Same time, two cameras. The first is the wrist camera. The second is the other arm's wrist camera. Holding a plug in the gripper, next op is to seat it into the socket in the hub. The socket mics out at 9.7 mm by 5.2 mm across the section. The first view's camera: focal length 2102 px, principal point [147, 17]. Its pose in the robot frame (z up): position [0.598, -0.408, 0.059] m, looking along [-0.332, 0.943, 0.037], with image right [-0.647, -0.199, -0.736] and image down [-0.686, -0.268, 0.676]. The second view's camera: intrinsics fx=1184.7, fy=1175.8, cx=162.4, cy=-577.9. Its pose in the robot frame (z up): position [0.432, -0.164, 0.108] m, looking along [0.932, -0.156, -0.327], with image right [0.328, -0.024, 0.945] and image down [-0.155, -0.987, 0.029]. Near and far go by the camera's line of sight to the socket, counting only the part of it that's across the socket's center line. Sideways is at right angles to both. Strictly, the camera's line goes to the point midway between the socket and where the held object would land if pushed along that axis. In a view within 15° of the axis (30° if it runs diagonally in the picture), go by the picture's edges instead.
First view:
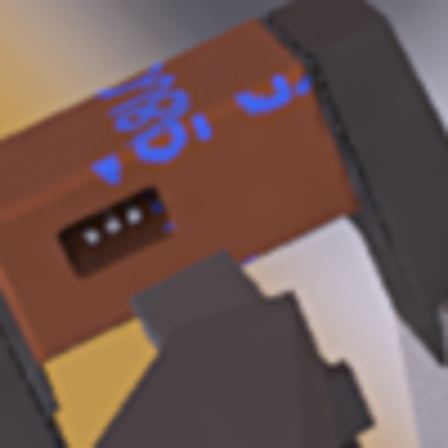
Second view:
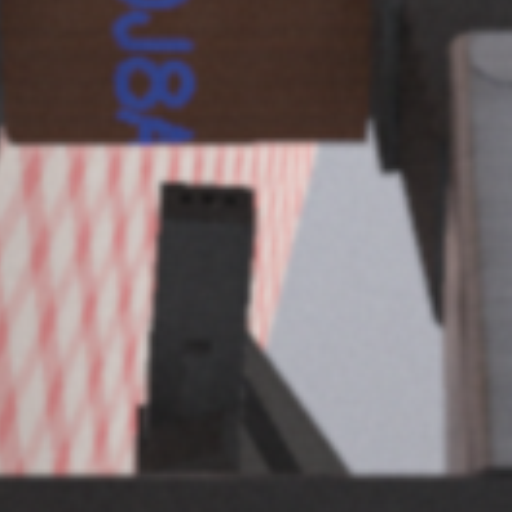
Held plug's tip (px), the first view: [186, 294]
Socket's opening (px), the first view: [116, 232]
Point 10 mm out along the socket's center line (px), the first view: [140, 276]
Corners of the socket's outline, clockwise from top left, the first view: [53, 231], [155, 182], [178, 232], [77, 281]
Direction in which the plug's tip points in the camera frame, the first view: [-0.28, -0.23, 0.93]
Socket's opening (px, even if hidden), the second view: [236, 82]
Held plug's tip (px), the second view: [208, 199]
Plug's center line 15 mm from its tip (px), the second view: [197, 339]
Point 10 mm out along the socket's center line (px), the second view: [236, 175]
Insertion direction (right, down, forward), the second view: [-0.01, -0.99, -0.16]
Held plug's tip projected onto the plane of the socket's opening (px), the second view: [207, 109]
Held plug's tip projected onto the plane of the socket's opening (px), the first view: [161, 252]
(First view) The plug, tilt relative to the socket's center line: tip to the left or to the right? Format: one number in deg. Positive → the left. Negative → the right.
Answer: 4.2
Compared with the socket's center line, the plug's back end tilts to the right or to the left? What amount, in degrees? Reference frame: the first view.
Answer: 4.2° right
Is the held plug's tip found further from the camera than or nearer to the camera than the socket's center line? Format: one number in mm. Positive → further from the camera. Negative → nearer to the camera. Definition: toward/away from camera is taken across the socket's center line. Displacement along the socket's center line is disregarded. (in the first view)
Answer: 3.7
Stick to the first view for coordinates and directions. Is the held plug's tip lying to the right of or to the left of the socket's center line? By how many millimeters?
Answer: 2.5 mm right
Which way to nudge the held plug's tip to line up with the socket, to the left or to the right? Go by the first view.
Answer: Left
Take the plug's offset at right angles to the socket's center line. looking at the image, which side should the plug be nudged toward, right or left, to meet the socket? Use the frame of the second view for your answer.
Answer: right
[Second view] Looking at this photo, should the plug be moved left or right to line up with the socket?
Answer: It should be moved right.
